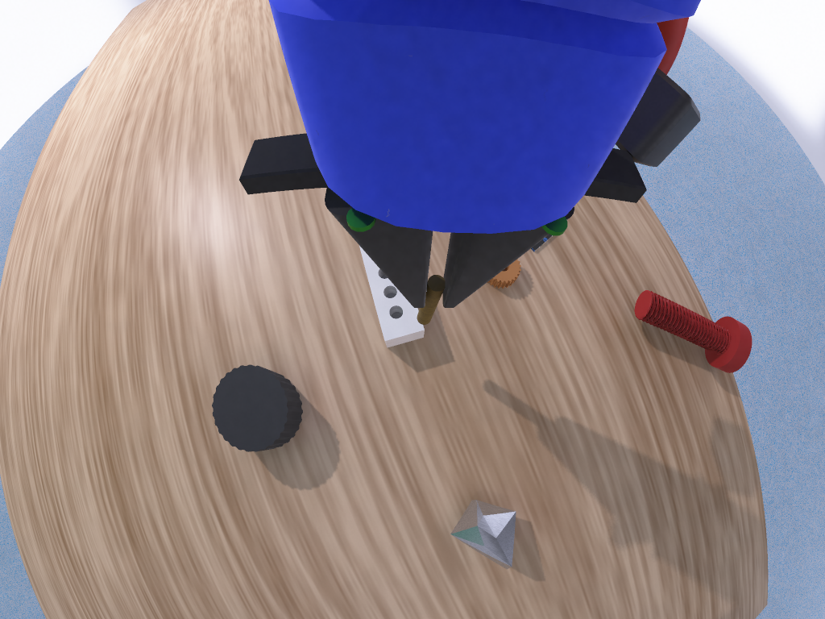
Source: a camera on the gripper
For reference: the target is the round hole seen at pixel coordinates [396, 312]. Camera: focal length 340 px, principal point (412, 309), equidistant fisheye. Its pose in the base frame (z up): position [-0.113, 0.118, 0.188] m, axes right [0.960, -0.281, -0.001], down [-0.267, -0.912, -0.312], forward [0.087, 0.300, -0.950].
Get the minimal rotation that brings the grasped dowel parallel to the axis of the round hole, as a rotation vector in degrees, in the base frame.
[0, -5, 0]
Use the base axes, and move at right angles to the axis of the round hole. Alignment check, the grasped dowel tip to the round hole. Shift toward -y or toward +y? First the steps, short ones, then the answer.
Move to the right ≈ -13.8 mm, along [0.97, -0.25, 0.00]
Move further from the camera ≈ 9.2 mm, along [0.25, 0.97, 0.00]
y: -13.8 × -0.25 + 9.2 × 0.97 = 12.4 mm
=> +y
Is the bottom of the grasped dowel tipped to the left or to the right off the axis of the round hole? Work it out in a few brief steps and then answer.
Bottom at (424, 318)
30 mm back along its center line: (433, 293)
If it were straight, that would be at (426, 295)
The difference has a component of 6.8 px to the right
At about 2.57 px/mm, that's 6.8 / 2.57 = 2.6 mm
Its top leans asin(2.6 / 30) = 5° that way, so its bottom points to the left
=> Left
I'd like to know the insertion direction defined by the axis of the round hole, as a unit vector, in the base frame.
[0.00, 0.00, -1.00]
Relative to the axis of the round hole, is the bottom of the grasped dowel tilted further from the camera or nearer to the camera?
Nearer
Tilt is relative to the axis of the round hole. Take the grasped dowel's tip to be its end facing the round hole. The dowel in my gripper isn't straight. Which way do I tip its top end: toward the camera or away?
Toward the camera.
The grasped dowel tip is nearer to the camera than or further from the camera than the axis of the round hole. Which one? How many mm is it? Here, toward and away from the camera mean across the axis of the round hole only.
Nearer, 9.2 mm
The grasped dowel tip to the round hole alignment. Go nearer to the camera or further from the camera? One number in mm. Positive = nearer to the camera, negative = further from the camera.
-9.2
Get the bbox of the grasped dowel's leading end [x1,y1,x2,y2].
[416, 311, 431, 324]
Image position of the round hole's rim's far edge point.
(396, 305)
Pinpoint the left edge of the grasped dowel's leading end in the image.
(416, 318)
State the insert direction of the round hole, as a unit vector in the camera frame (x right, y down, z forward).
[0.00, 0.31, 0.95]
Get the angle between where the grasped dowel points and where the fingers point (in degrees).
5°
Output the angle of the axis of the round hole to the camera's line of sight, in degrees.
18°
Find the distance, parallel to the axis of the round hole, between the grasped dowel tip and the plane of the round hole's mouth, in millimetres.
18.1 mm
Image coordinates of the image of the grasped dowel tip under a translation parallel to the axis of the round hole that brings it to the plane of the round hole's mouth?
(422, 328)
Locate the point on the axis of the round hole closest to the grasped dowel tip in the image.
(394, 300)
